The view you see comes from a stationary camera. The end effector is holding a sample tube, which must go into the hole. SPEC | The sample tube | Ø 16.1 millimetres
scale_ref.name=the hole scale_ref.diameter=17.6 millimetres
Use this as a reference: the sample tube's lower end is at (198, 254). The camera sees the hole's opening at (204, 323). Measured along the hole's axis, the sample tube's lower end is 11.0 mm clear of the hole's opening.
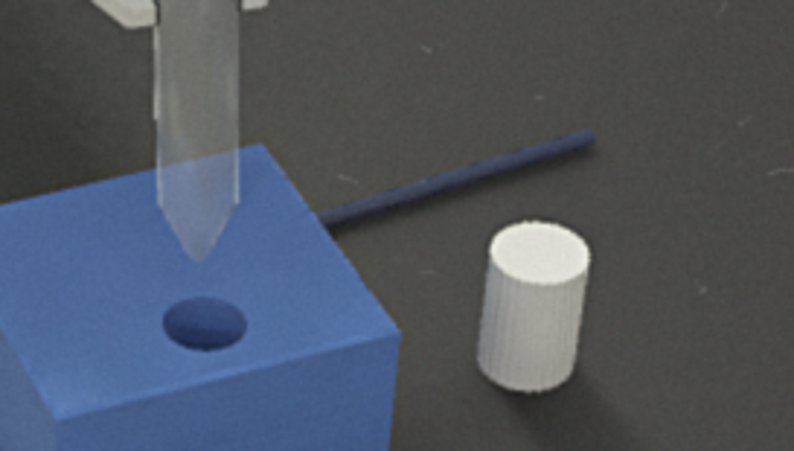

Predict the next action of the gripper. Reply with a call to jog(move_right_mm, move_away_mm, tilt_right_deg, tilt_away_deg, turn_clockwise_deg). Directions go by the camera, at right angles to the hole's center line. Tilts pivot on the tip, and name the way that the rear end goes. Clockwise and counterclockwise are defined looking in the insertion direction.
jog(2.0, -9.2, 3, 1, 0)
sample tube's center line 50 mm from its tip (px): (196, 56)
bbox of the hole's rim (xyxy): [162, 296, 247, 351]
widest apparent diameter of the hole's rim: 85 px
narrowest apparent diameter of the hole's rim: 54 px
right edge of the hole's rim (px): (247, 325)
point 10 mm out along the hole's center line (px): (206, 286)
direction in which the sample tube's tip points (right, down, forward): [0.05, 0.72, 0.69]
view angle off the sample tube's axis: 50 degrees
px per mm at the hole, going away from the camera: 3.1
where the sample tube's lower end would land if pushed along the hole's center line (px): (196, 295)
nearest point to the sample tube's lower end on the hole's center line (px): (206, 282)
